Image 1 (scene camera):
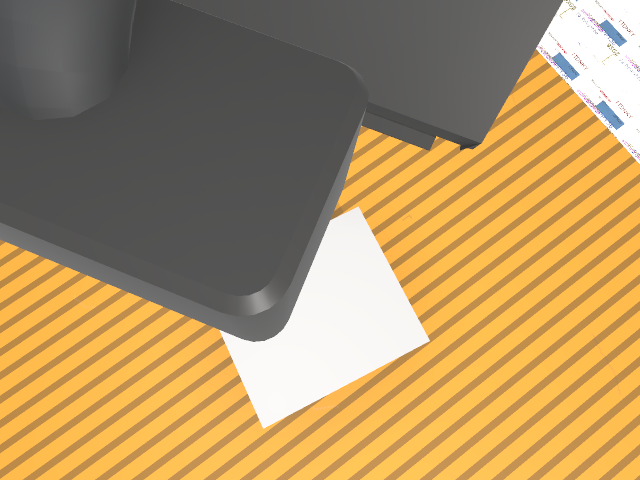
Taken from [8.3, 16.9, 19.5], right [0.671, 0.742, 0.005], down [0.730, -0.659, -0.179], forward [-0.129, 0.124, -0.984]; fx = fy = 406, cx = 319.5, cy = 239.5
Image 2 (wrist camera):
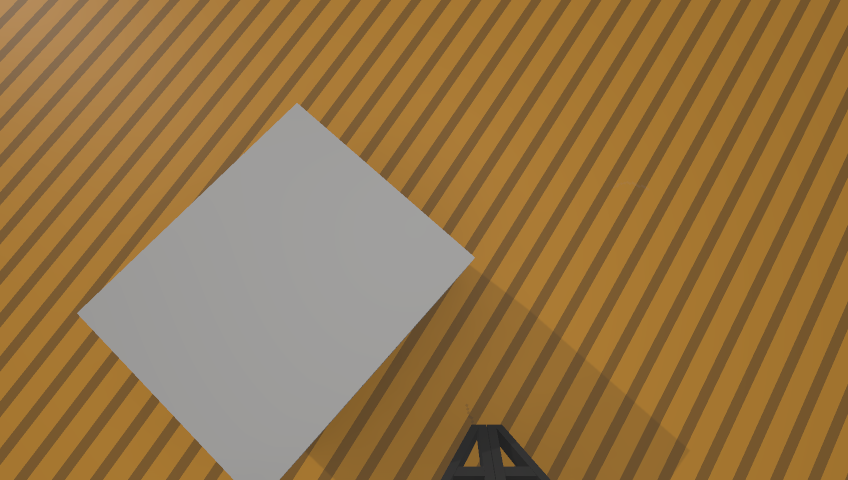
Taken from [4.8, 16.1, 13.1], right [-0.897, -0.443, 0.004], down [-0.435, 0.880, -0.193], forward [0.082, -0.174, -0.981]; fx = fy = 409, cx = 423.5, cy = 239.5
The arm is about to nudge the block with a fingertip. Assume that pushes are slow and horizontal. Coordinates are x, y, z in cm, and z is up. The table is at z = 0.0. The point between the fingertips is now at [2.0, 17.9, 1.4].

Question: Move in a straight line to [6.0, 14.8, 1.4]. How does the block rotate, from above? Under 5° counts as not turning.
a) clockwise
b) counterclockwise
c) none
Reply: b

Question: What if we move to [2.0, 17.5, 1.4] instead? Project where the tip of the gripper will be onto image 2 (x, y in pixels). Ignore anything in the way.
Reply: [492, 415]

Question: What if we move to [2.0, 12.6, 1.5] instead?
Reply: [564, 253]
